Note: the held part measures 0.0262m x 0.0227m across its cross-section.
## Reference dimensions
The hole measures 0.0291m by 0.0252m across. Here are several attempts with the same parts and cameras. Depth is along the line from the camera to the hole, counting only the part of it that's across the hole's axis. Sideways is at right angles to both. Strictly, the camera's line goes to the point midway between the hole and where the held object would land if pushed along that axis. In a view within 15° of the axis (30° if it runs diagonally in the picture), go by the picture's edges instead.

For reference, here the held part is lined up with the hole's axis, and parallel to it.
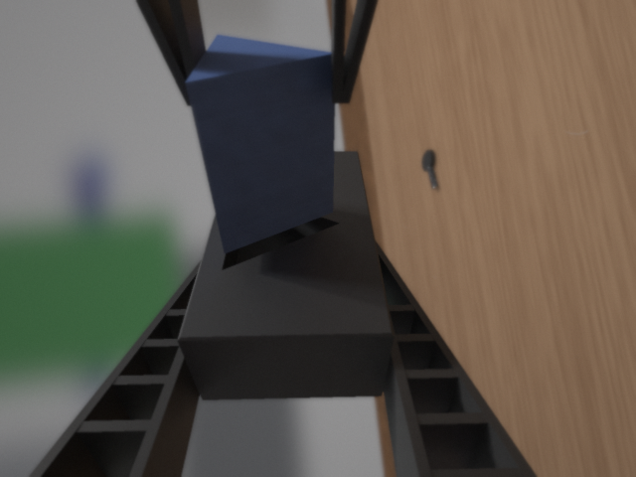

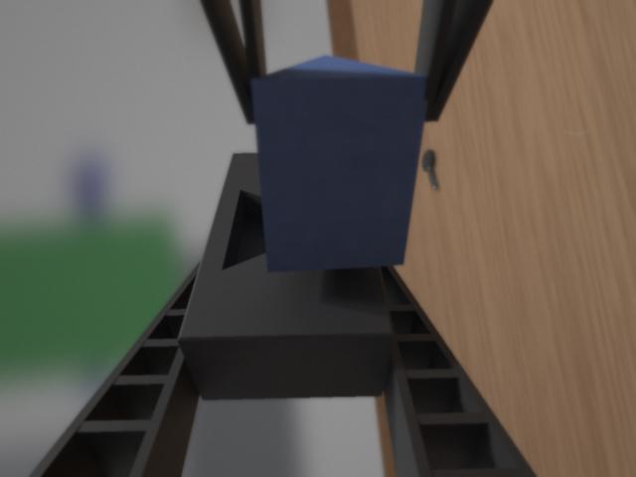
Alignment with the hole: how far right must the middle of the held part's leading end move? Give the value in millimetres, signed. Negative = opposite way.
-13.7
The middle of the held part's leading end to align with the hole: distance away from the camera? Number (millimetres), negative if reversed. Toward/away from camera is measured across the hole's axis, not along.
12.1
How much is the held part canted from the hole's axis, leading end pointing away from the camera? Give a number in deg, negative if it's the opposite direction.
-8.6
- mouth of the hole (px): [268, 224]
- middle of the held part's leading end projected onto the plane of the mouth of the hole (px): [331, 257]

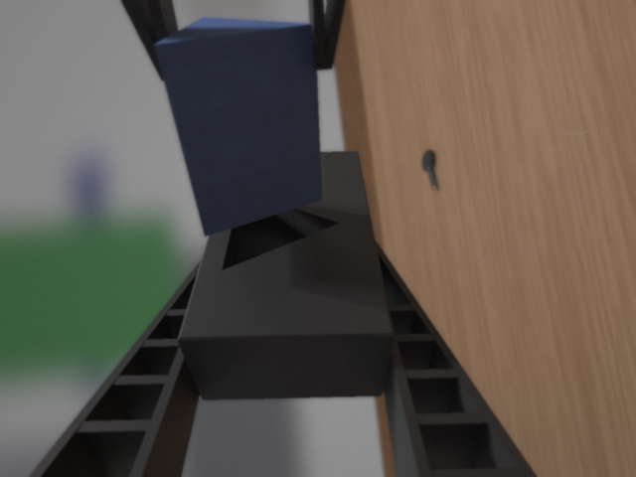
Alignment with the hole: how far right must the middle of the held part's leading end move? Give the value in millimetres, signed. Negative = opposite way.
2.5
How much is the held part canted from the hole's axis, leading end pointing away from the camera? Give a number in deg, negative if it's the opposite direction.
-4.6
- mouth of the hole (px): [268, 224]
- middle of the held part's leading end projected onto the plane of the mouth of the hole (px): [257, 225]

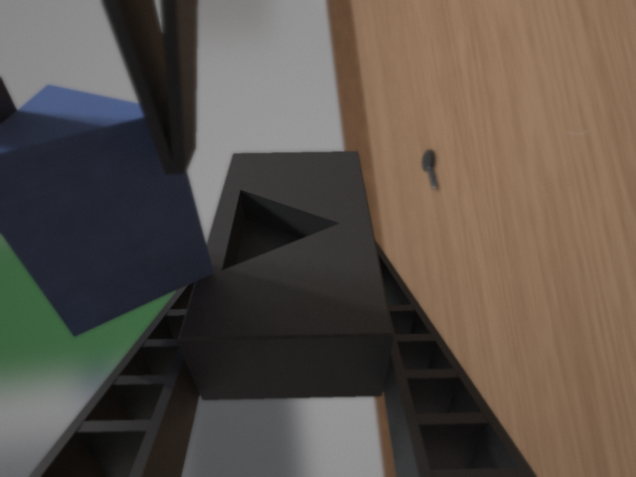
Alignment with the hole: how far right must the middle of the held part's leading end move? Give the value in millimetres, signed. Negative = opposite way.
29.1
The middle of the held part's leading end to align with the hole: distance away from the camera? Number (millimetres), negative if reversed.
6.8
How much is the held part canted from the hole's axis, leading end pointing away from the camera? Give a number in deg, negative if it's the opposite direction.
0.0
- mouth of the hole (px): [268, 224]
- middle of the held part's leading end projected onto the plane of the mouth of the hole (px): [137, 279]

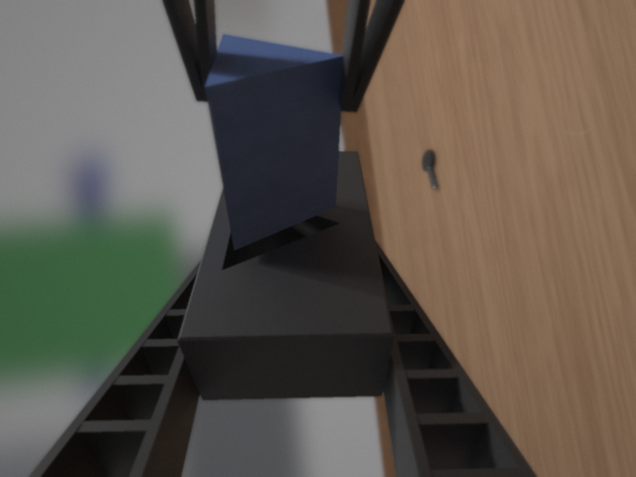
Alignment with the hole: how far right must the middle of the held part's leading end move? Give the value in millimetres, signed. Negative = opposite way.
-1.1
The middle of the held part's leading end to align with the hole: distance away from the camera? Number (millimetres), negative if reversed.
-2.2
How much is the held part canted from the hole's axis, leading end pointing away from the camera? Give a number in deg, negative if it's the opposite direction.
2.0
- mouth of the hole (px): [268, 224]
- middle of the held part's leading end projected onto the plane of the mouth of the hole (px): [272, 218]

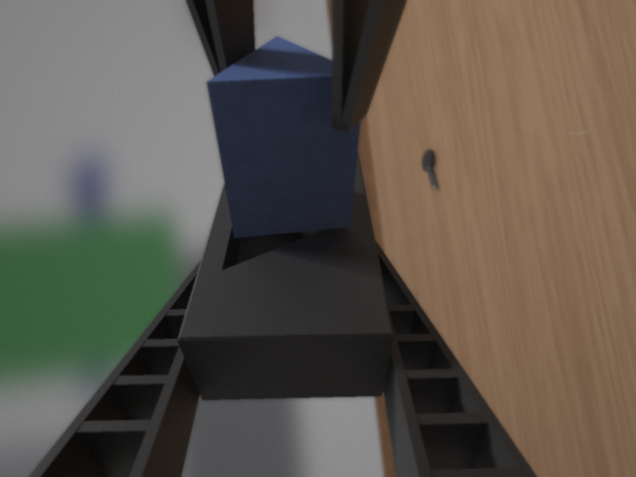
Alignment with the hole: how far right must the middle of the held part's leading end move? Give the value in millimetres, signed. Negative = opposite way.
-5.4
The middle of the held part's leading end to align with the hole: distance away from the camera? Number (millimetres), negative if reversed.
-2.7
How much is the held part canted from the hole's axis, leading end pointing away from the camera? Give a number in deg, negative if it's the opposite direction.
2.1
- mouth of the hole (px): [268, 224]
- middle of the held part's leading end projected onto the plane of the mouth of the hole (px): [290, 215]

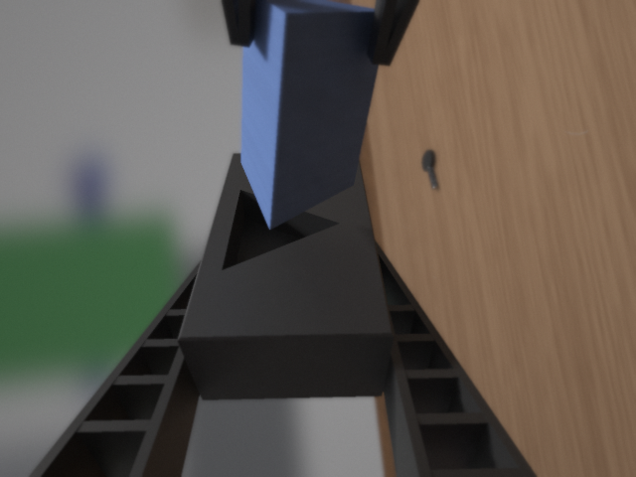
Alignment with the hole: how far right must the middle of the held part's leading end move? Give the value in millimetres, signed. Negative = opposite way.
-5.3
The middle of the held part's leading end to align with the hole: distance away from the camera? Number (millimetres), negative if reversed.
3.0
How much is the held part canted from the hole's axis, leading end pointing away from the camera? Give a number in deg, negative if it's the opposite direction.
-3.4
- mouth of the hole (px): [268, 224]
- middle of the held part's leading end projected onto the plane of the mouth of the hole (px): [291, 230]

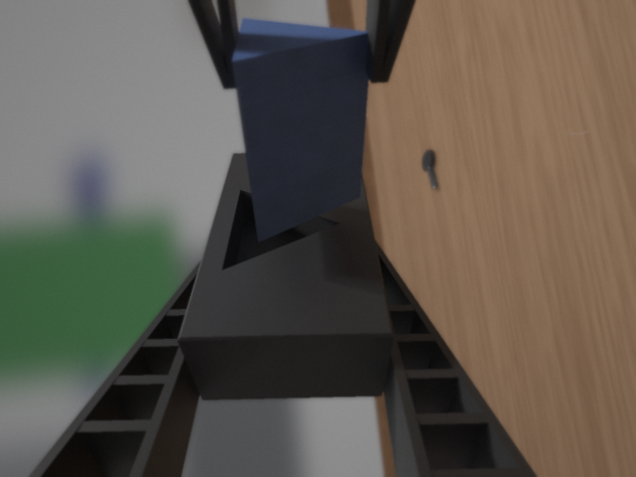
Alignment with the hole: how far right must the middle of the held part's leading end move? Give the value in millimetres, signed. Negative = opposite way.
-6.3
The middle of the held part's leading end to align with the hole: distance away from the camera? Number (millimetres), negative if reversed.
0.0
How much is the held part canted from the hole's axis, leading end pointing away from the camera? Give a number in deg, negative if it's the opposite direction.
0.0
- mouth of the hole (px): [268, 224]
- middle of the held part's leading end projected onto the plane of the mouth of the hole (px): [294, 222]
